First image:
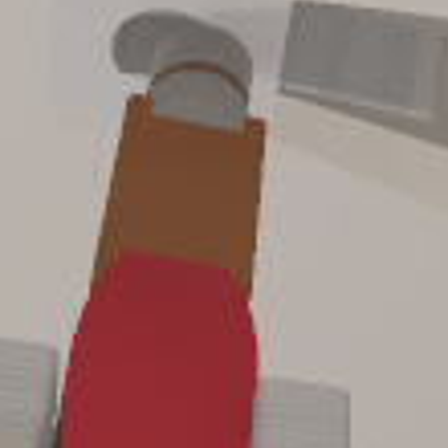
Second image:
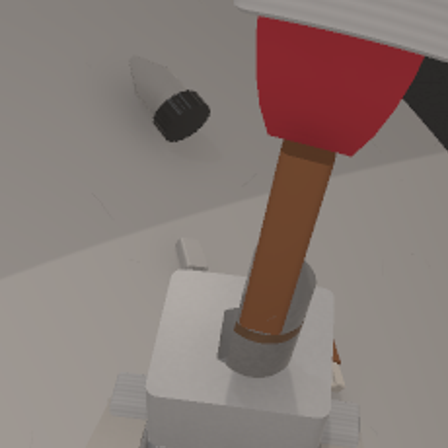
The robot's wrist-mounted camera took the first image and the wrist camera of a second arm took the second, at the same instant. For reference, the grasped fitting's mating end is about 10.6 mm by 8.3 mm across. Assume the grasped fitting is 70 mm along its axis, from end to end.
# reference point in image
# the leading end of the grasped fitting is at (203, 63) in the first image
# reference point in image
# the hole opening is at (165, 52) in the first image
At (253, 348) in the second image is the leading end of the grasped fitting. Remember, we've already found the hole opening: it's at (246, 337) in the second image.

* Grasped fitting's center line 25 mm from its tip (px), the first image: (181, 211)
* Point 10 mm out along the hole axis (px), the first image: (155, 111)
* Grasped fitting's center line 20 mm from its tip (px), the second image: (283, 239)
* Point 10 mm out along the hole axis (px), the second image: (252, 287)
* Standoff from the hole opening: 2.5 mm
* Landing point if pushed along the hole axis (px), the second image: (251, 360)
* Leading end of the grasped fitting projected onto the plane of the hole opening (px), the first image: (205, 49)
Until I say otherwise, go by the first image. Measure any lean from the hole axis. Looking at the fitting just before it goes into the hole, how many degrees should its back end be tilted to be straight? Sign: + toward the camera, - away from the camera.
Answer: -4°
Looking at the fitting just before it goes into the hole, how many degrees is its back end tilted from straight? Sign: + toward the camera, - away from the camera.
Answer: +4°
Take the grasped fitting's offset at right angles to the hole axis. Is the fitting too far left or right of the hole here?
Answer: right
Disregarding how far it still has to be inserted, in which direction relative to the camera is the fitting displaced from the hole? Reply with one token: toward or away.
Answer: toward
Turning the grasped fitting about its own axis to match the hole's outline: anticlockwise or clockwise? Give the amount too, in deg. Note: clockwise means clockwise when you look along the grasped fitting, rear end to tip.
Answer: Anticlockwise, 5 degrees
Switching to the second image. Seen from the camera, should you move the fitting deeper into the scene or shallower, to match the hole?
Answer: Deeper
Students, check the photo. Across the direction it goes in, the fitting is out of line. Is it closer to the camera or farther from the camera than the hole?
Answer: Closer
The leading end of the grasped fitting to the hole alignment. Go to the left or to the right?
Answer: Left
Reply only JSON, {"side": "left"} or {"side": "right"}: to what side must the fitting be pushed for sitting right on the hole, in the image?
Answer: {"side": "left"}
